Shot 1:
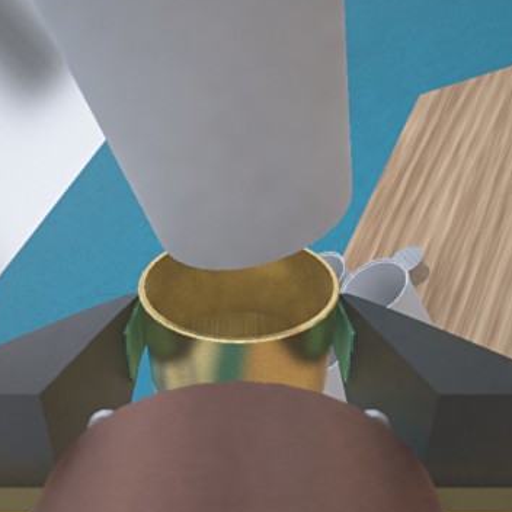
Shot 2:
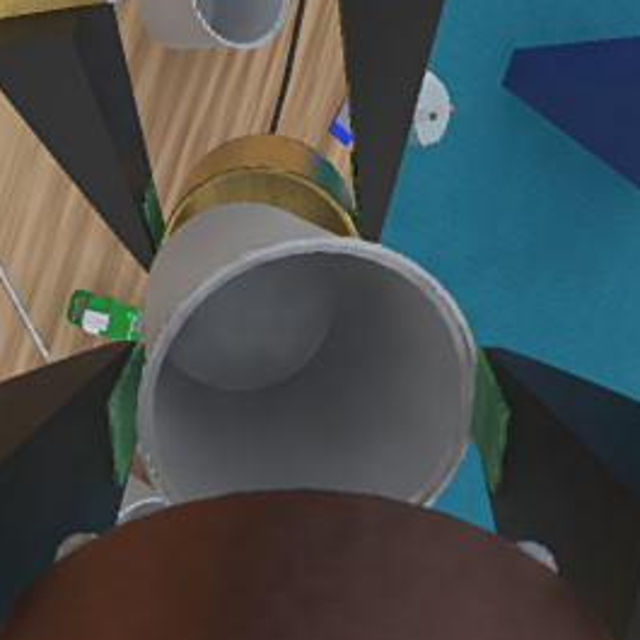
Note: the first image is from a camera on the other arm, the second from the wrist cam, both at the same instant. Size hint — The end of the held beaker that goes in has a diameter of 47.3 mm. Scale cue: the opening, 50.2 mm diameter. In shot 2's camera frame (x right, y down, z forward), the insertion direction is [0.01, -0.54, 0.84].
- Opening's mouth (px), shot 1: (239, 278)
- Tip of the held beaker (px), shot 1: (251, 204)
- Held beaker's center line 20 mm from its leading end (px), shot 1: (229, 124)
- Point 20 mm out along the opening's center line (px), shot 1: (239, 208)
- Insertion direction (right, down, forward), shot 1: [0.00, 0.79, 0.61]
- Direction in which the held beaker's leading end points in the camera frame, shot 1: [0.25, 0.67, 0.70]
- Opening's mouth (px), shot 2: (260, 267)
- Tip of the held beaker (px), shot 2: (244, 301)
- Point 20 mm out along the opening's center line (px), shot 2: (257, 299)
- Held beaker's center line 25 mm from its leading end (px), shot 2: (263, 331)
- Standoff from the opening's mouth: 21.0 mm
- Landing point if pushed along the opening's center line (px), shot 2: (249, 267)
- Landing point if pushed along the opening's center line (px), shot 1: (250, 279)

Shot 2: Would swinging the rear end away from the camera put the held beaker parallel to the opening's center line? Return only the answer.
Yes

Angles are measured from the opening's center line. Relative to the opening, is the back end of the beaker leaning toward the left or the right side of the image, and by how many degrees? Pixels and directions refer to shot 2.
Toward the right side, 12 degrees

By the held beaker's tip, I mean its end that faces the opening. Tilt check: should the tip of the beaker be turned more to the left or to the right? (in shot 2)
right

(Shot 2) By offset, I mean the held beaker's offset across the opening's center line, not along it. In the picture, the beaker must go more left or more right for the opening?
More right

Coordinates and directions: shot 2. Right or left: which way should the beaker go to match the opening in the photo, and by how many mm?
Right, 3.0 mm

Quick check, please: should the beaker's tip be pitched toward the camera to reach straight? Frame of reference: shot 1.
Yes

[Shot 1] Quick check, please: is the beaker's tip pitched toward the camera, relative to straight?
No
